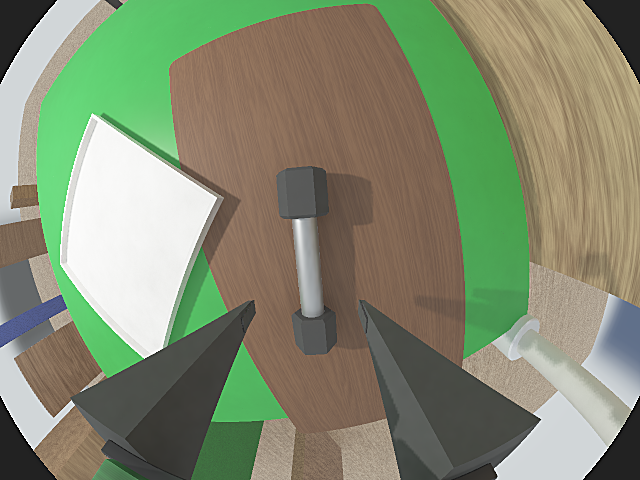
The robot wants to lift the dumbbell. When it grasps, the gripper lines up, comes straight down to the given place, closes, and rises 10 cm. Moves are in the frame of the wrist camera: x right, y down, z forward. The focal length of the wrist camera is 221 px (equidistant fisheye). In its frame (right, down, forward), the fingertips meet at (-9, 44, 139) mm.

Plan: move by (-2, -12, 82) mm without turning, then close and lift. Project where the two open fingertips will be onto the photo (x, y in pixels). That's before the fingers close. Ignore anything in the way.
(275, 271) and (342, 270)

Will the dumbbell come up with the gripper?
Yes

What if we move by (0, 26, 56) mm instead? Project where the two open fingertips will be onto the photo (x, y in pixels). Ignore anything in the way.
(273, 315) and (347, 314)

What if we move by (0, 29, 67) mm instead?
(275, 314) and (345, 314)

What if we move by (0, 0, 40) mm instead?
(268, 292) and (350, 292)

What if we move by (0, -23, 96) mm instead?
(279, 259) and (343, 258)
